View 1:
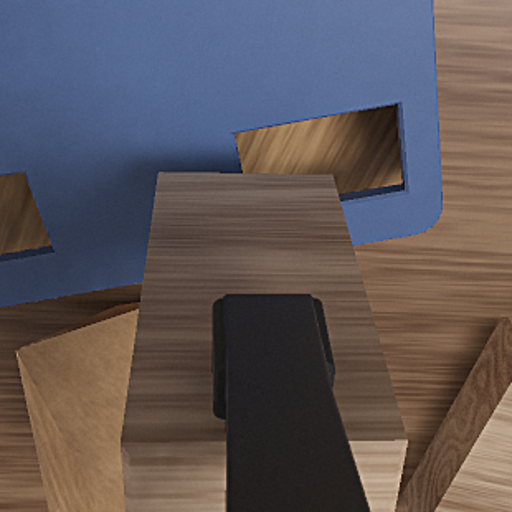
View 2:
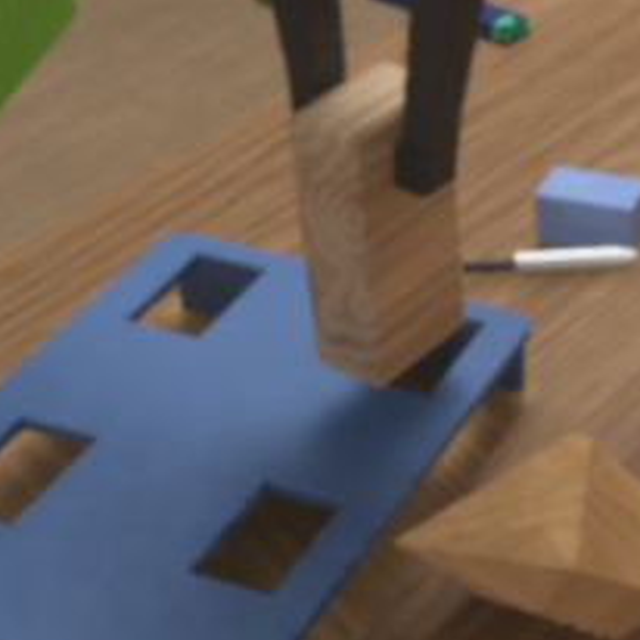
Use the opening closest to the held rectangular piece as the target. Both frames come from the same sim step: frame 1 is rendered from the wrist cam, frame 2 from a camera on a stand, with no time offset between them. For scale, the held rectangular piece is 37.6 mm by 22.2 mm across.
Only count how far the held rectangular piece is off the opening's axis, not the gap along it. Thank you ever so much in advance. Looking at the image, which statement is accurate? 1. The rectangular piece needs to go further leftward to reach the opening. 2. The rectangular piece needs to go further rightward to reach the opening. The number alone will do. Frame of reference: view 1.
2

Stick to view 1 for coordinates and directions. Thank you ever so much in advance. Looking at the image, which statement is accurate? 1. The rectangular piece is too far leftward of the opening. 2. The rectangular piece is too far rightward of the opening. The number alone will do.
1

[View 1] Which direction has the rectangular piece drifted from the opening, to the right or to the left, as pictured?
It has drifted to the left.

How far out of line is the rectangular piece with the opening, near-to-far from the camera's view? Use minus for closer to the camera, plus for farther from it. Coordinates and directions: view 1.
+1.5 mm

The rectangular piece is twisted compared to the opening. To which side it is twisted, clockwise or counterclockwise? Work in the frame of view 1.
Clockwise

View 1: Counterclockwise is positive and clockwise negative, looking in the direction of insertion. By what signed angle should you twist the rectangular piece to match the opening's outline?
+12°

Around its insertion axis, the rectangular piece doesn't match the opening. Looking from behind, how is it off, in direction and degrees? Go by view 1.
Clockwise by 12°

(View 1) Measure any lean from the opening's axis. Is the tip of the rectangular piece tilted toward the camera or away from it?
away
